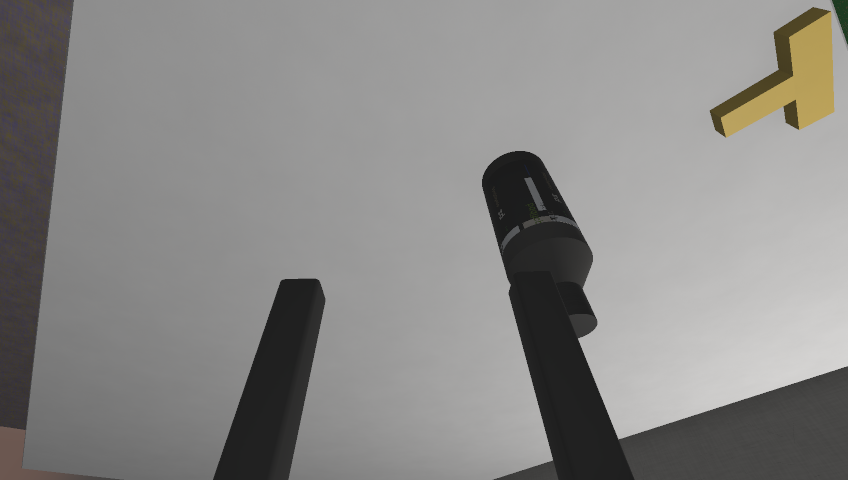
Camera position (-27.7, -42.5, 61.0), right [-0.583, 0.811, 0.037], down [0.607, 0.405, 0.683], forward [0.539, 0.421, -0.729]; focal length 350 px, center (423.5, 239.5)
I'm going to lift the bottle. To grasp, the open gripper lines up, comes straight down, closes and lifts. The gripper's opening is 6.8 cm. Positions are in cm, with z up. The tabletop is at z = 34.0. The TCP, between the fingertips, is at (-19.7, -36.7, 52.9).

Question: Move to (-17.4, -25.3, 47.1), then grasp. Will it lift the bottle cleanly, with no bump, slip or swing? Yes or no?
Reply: Yes

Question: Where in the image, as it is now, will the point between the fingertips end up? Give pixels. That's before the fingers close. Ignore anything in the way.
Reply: (536, 297)

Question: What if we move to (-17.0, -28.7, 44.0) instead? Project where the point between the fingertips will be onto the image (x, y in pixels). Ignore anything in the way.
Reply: (488, 246)

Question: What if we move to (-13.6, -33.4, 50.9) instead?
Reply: (400, 339)

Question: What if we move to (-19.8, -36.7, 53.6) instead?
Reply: (420, 301)

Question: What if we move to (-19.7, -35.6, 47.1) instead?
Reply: (432, 203)

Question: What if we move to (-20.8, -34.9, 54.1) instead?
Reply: (479, 314)

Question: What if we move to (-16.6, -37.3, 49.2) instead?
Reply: (367, 257)

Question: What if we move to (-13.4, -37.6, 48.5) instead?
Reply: (336, 279)

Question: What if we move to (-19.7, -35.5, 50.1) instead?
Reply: (438, 246)
